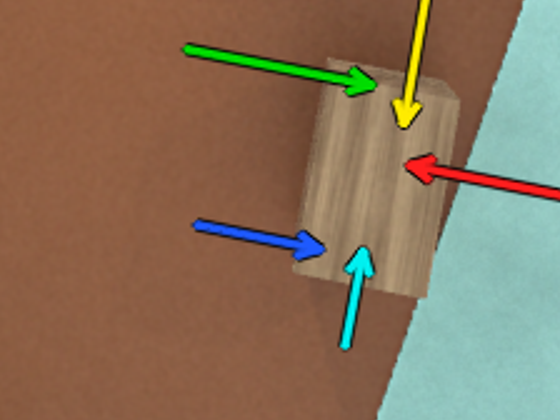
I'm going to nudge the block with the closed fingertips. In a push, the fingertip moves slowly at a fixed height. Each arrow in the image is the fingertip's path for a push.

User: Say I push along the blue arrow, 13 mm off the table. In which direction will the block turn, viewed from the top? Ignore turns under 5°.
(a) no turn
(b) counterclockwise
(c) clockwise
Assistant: b
